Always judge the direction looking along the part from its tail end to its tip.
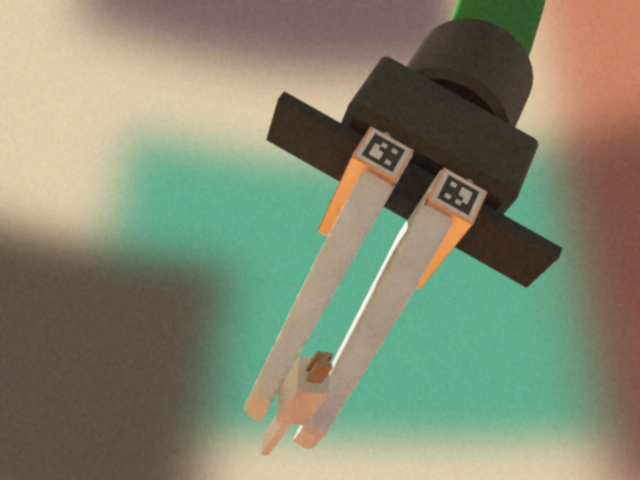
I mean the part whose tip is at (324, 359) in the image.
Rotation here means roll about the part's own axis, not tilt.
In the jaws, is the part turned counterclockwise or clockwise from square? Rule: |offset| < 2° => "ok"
Clockwise

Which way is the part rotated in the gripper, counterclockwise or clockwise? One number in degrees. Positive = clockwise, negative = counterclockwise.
25
